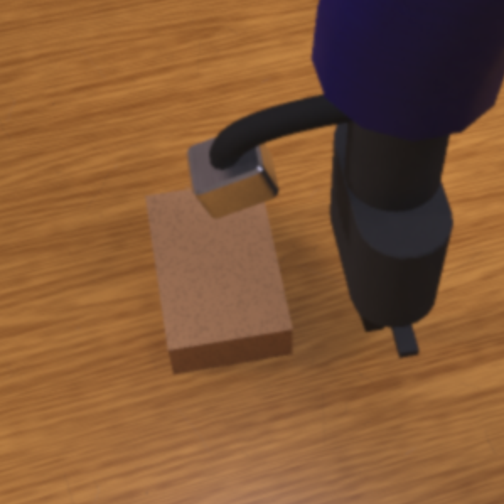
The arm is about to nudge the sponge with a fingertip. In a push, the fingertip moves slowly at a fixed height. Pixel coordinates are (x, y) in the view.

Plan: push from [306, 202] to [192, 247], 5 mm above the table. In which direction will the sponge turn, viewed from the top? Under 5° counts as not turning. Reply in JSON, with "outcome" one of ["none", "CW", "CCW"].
{"outcome": "CCW"}
